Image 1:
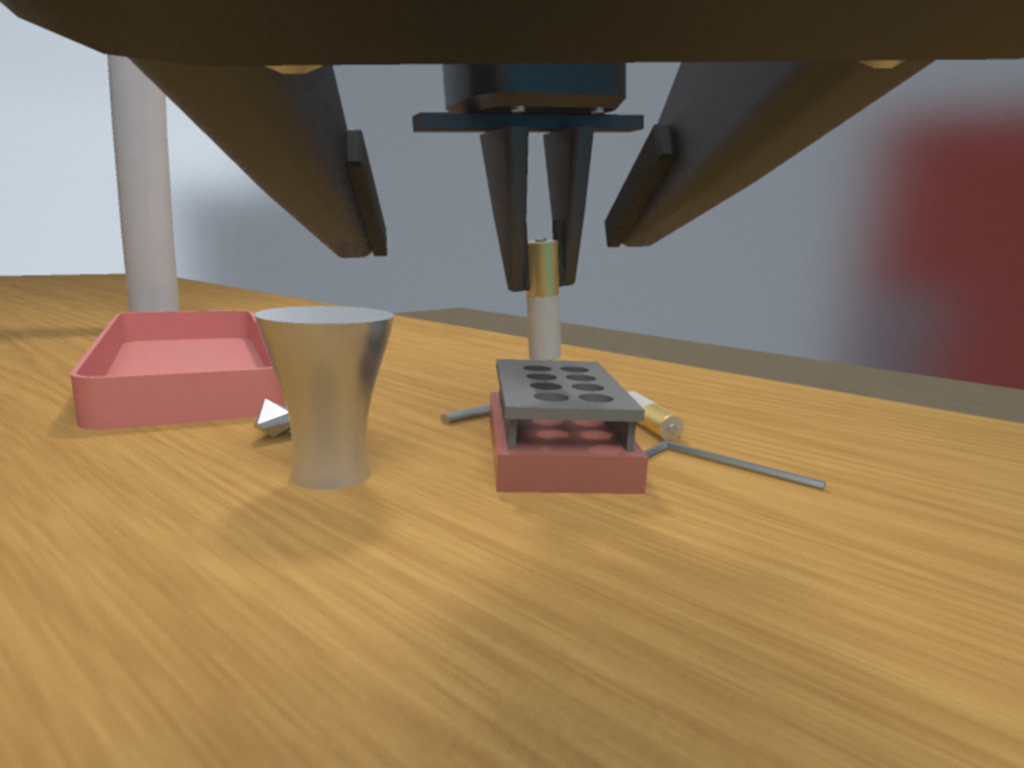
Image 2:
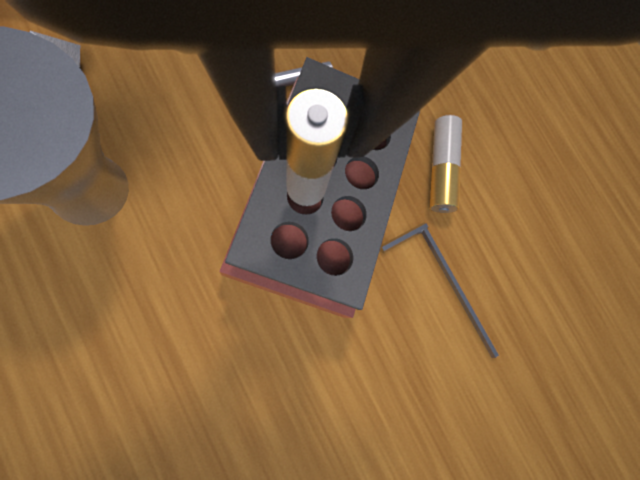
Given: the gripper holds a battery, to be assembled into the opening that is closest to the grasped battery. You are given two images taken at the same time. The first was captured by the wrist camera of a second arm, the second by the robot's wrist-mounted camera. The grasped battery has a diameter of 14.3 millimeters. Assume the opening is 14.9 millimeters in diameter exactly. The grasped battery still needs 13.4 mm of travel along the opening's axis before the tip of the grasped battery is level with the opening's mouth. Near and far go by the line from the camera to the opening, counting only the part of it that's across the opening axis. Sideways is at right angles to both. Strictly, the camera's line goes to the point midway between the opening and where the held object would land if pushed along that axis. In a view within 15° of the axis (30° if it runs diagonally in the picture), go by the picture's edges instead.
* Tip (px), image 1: [545, 357]
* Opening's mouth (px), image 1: [546, 386]
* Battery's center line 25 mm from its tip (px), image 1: [542, 300]
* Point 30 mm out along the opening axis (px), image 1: [549, 319]
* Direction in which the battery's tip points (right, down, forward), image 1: [0.05, 0.96, 0.28]
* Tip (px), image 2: [306, 187]
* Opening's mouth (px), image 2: [305, 196]
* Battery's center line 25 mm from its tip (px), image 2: [310, 159]
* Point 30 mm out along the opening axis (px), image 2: [319, 168]
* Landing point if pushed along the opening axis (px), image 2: [301, 198]
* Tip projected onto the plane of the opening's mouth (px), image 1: [543, 386]
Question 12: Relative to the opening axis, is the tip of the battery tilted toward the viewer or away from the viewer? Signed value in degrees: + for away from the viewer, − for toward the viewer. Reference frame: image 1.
3.0
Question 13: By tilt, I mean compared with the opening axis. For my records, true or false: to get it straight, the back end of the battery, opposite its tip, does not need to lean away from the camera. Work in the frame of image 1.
False
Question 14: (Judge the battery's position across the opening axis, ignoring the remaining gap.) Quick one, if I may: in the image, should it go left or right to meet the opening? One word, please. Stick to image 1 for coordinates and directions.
right
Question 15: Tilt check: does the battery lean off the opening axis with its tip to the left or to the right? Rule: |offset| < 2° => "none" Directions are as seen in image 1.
Right
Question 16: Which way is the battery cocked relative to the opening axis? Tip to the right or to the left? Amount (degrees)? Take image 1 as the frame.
5.1° right
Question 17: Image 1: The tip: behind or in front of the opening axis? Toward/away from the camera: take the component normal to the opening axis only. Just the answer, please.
In front
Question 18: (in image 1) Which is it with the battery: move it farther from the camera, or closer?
Move it farther from the camera, 1.4 mm.
